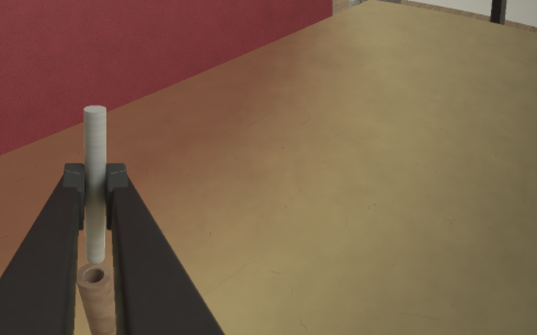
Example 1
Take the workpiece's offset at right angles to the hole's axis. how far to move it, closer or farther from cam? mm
closer, 2.4 mm
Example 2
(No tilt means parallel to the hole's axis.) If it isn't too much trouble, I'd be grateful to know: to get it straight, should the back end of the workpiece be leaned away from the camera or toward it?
Toward
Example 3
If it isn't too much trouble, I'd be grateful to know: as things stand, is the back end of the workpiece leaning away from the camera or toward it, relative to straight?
Away
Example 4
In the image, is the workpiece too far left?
No
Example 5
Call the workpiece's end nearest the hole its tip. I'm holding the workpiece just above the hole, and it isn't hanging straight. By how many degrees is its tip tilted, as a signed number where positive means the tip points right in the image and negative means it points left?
-9°
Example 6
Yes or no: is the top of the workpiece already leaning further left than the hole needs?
no
